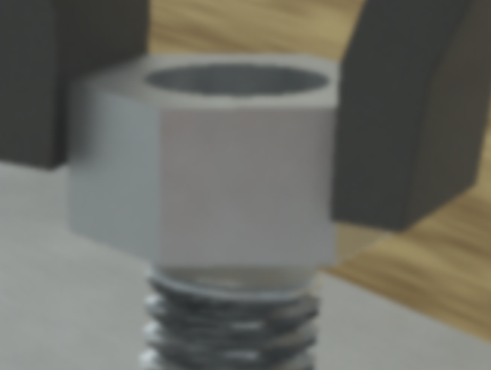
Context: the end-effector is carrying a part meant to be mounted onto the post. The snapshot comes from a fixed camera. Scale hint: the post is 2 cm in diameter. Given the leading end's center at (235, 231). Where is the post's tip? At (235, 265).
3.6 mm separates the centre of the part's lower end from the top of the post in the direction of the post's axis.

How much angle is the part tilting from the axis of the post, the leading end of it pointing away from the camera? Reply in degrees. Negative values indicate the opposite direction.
0

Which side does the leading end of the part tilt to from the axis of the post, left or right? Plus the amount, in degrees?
Right, 4°

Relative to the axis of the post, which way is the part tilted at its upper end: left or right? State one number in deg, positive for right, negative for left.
-4

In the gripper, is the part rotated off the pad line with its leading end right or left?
Right

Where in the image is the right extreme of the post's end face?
(317, 272)

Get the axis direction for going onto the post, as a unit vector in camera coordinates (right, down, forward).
[-0.08, 0.99, 0.15]

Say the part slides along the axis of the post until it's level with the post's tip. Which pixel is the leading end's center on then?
(233, 263)
